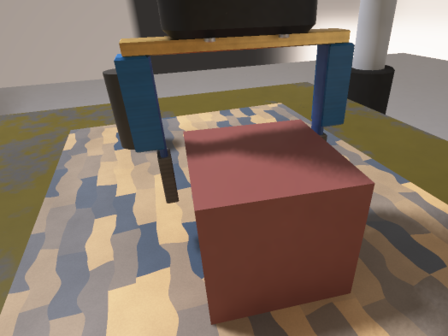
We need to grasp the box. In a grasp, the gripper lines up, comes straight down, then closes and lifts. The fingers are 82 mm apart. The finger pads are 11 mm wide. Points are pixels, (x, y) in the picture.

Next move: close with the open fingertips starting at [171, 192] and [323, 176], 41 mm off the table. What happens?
It's held firmly, and lifts cleanly.
